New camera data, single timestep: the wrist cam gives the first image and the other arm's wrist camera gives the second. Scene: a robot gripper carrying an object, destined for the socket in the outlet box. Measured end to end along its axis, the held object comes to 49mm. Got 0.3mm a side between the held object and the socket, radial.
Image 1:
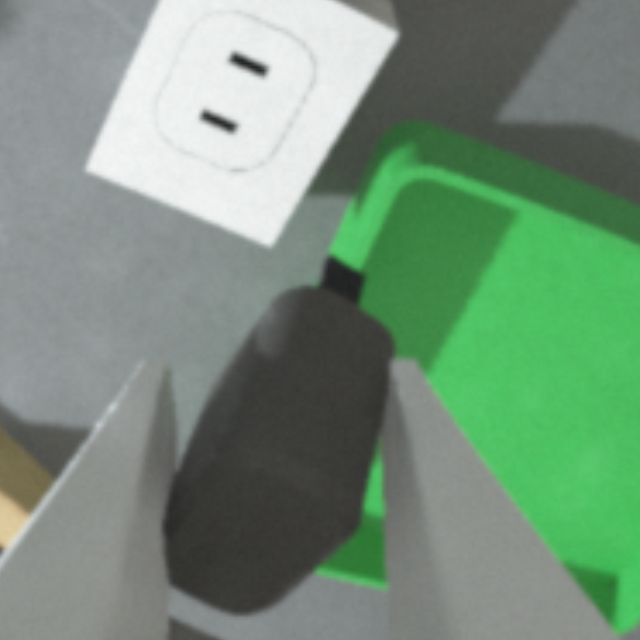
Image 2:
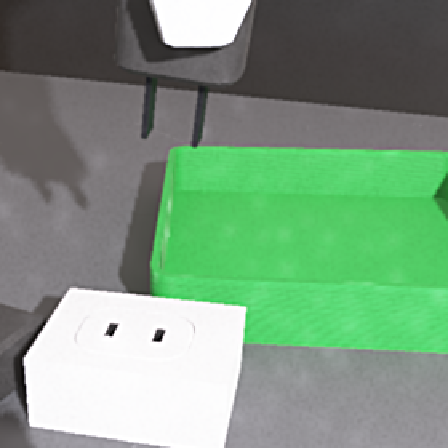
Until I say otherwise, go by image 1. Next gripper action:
Swing the object's back end 10 degrees to the right, pivoting on its leading end. Turn it 3 degrees anticlockwise, as seen from its back end. Move the object 17.3 mm to the left and 11.6 mm nearer to the camera. Then guide it straight in.
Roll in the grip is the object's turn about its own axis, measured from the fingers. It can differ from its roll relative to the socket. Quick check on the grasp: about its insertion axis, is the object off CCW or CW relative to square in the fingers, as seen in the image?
CW
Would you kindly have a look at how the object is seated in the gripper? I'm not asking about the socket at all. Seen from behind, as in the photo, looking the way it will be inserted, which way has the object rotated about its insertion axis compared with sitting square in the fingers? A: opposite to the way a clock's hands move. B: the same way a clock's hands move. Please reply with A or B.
B
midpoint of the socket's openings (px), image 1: (233, 93)
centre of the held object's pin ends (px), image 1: (324, 294)
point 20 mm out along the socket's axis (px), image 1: (224, 140)
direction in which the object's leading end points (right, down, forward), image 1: [0.22, -0.69, 0.69]
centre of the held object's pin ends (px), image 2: (171, 138)
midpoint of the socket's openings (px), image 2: (135, 332)
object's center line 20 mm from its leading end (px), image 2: (180, 57)
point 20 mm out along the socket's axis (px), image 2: (135, 262)
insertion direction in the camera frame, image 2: [0.01, 0.83, 0.55]
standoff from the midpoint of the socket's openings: 44.9 mm
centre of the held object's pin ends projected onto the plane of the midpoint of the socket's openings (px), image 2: (166, 298)
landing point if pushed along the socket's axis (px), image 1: (323, 157)
